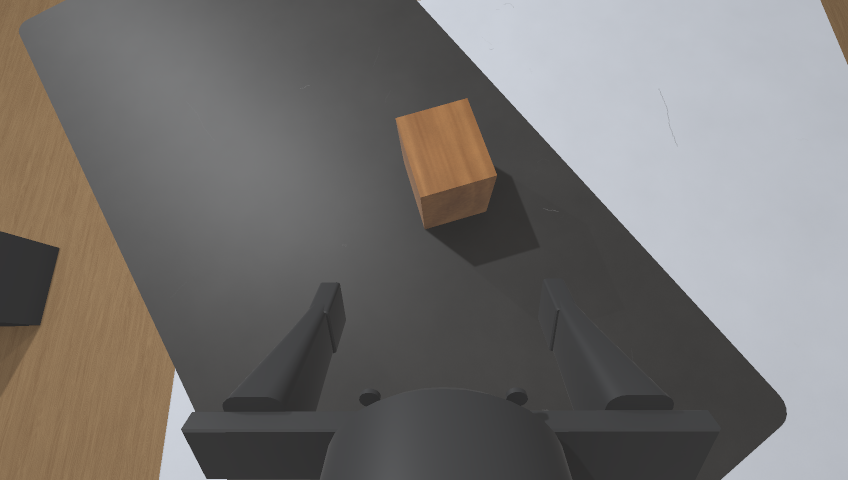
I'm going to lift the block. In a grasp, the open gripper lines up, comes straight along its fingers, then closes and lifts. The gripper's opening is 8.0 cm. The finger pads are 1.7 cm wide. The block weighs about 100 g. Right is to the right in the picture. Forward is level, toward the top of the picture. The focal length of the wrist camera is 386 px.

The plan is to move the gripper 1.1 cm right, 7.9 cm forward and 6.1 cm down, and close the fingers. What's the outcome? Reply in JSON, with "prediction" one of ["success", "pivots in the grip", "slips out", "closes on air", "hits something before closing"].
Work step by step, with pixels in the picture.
Open fingertips: (392, 187) and (522, 183)
Their height above the table: 5.7 cm
Way in: clear.
The fingers overlap it by 0.9 cm from their tips.
They meet a corner or a slope.
That's too steep for friction to hold.
Answer: {"prediction": "slips out"}

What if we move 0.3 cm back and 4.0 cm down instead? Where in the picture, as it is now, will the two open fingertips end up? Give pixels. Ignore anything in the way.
(362, 318) and (520, 316)

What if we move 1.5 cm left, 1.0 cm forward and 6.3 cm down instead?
(345, 300) and (484, 298)

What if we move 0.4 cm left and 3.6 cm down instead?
(352, 310) and (512, 308)

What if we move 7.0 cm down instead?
(372, 318) and (510, 316)
